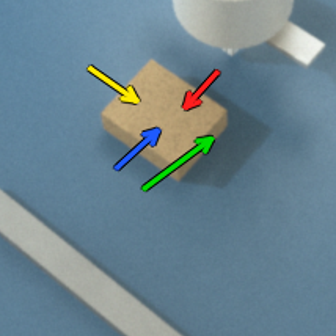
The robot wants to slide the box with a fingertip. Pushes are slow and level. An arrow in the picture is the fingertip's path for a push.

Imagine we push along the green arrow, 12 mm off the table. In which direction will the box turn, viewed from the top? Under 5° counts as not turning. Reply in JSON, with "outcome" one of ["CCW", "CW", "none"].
{"outcome": "CCW"}

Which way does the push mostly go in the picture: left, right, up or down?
right

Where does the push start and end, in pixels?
From (144, 188) to (211, 138)
